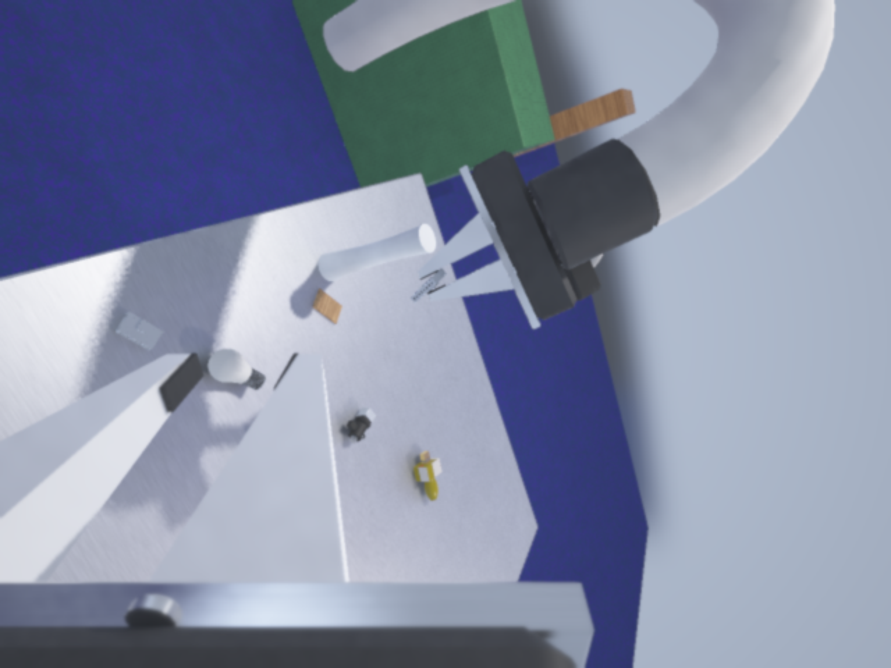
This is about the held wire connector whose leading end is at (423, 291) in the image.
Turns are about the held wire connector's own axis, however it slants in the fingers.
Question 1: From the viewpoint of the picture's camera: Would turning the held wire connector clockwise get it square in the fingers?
yes
